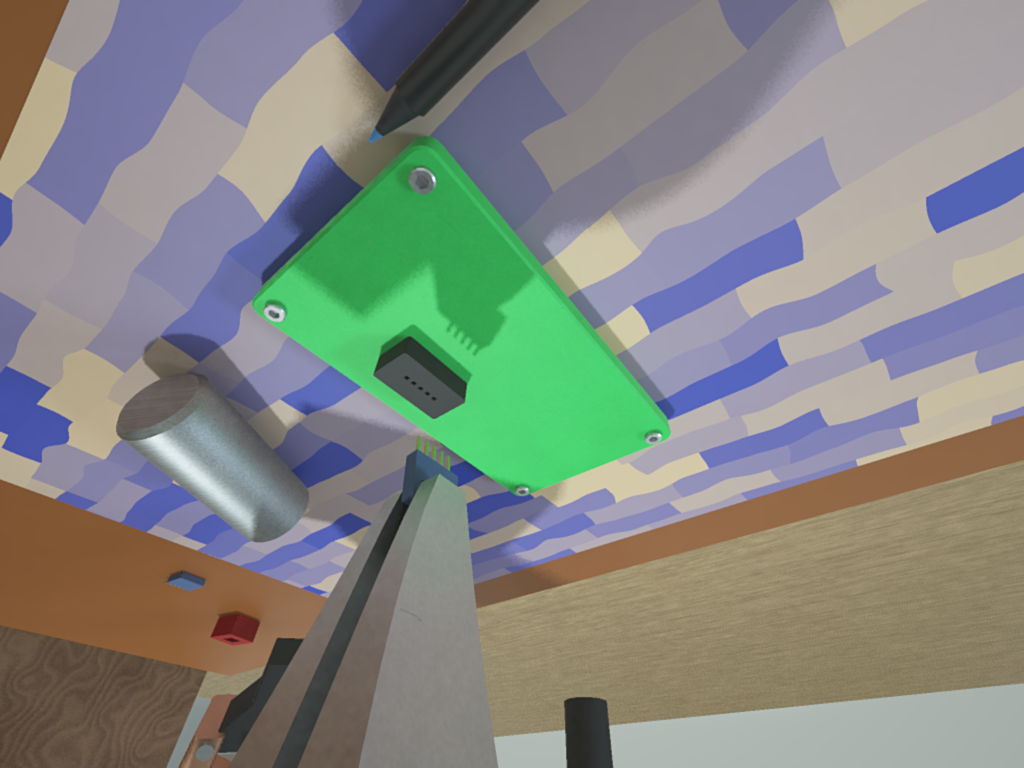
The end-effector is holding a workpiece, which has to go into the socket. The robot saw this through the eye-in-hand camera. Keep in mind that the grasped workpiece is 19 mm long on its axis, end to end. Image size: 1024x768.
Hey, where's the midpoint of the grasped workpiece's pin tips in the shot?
(434, 447)

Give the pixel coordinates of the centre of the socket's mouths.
(420, 388)

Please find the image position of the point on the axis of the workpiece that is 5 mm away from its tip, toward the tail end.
(433, 462)

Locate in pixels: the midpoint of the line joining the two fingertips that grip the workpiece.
(426, 491)

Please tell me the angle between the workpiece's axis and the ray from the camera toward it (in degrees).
47

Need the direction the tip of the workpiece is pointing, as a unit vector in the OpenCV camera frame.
[-0.09, -0.63, 0.77]

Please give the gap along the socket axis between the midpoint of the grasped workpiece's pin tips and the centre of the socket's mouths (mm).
17.3

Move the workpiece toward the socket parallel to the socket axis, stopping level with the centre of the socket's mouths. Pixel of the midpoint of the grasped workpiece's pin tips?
(442, 397)

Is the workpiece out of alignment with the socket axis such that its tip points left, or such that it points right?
left

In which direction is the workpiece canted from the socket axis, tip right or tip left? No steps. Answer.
left

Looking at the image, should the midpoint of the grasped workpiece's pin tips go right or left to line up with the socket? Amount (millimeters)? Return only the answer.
6.4 mm left

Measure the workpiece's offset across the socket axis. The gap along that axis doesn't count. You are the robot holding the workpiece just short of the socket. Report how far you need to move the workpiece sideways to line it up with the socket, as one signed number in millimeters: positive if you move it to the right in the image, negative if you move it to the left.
-6.4 mm

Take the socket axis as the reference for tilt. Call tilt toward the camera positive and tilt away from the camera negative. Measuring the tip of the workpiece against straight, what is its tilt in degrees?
-7°

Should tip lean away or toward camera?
toward

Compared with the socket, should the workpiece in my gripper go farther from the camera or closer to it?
It should go closer to the camera.
